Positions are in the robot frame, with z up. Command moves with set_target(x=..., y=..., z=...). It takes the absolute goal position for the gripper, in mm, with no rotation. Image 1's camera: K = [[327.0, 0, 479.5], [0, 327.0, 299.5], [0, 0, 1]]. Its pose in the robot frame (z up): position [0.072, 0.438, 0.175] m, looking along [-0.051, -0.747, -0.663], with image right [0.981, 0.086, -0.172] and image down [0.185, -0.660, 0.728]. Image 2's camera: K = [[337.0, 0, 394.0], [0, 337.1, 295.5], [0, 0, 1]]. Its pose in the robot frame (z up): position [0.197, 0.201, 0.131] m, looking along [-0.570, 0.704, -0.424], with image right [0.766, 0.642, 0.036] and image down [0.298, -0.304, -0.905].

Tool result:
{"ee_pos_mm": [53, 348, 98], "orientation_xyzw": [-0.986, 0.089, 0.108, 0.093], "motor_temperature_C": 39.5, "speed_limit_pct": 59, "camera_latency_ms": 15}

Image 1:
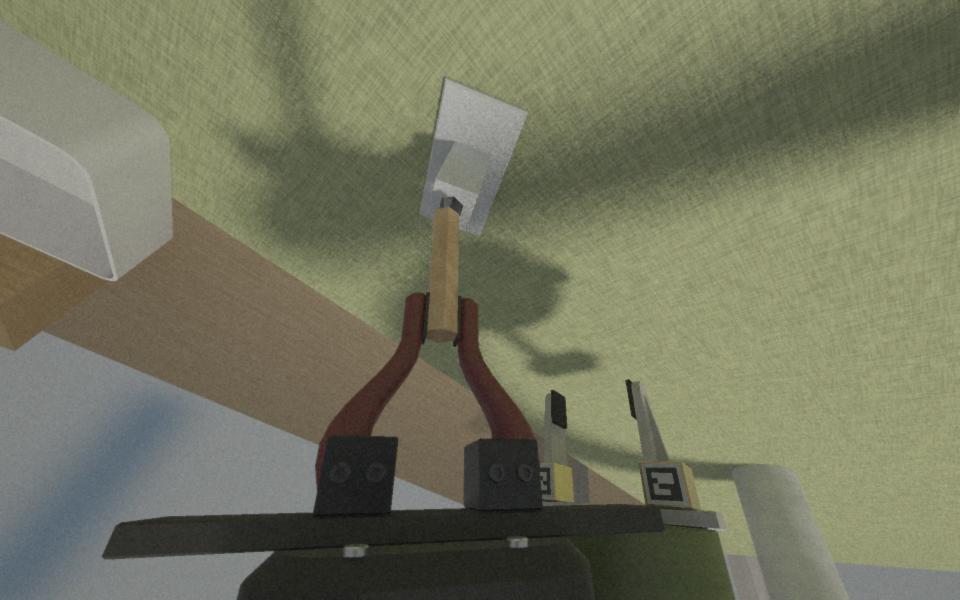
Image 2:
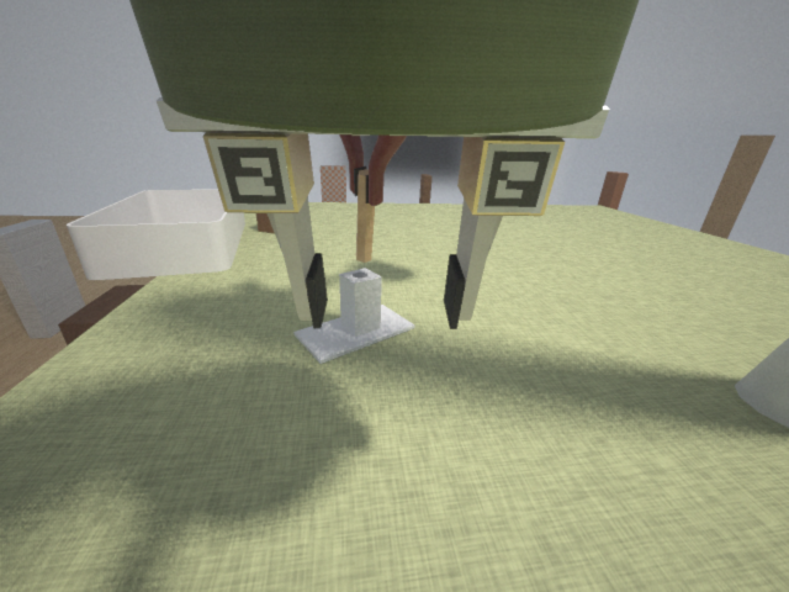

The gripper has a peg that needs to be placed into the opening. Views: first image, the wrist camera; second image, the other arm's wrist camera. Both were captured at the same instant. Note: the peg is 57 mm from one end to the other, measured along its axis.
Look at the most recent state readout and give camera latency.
15 ms
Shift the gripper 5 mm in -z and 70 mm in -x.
set_target(x=-17, y=348, z=93)
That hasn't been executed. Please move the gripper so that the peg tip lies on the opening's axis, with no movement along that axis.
set_target(x=52, y=345, z=98)
